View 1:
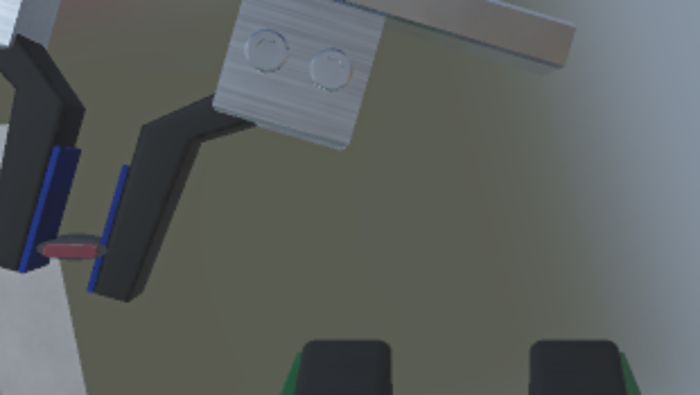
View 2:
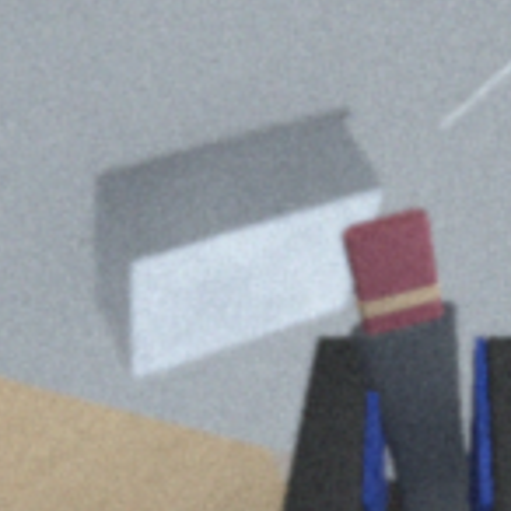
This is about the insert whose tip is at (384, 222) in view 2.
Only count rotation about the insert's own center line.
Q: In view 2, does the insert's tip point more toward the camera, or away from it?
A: toward
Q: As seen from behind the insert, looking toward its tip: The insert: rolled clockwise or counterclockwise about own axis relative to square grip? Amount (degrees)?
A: 14.4° clockwise
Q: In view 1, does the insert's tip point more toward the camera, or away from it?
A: toward
